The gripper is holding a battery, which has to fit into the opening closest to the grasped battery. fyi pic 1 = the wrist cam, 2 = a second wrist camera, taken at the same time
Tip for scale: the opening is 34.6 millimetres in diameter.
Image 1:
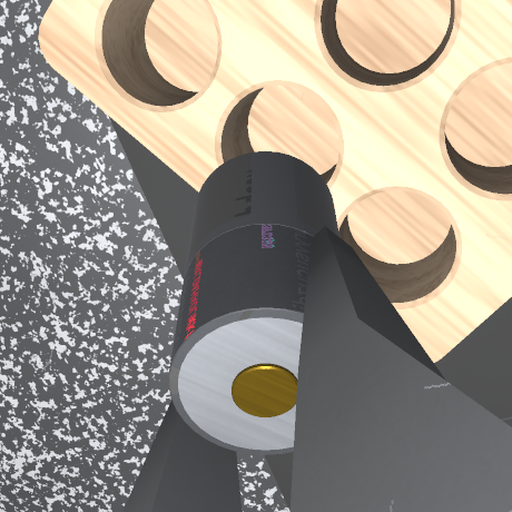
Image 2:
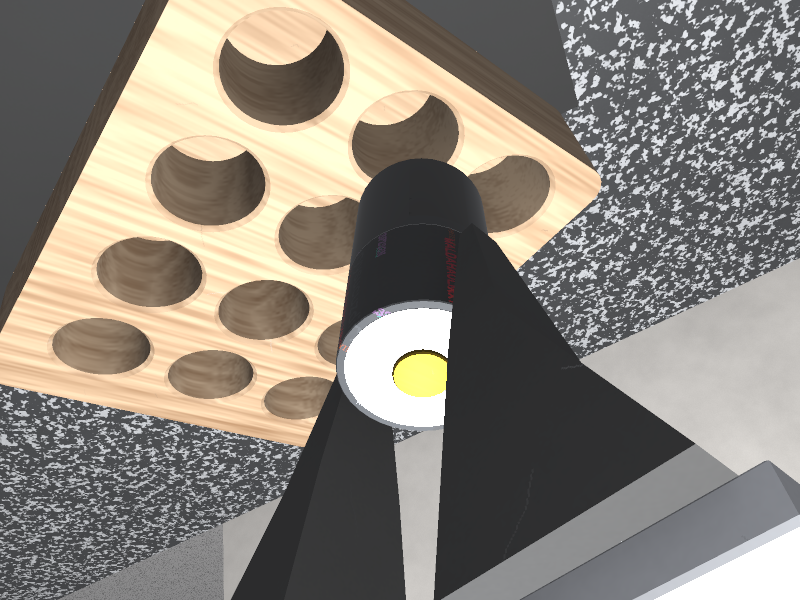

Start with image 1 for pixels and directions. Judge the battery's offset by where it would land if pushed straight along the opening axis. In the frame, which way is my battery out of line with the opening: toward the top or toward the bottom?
bottom

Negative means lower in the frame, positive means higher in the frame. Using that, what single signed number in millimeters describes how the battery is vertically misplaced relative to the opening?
-7.7 mm

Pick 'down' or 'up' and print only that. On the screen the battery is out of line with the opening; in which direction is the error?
down

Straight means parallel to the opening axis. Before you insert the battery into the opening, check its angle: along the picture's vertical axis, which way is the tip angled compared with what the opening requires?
Up

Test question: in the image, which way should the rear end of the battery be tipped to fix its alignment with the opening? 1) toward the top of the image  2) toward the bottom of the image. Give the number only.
1

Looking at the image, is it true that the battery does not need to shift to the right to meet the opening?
Yes

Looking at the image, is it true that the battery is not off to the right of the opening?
No

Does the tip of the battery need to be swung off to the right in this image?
Yes.

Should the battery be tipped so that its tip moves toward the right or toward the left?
Its tip should move toward the right.
